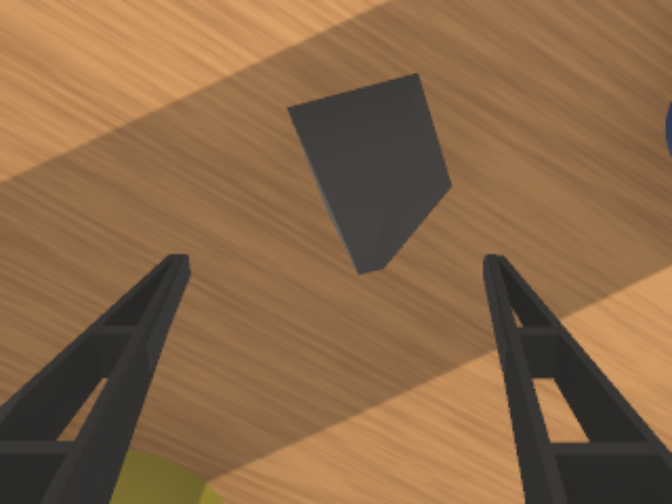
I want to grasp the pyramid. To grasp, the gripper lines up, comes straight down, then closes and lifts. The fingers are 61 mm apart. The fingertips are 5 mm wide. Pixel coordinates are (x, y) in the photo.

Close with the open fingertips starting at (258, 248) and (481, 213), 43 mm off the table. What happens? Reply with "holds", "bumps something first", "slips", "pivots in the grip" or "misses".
holds
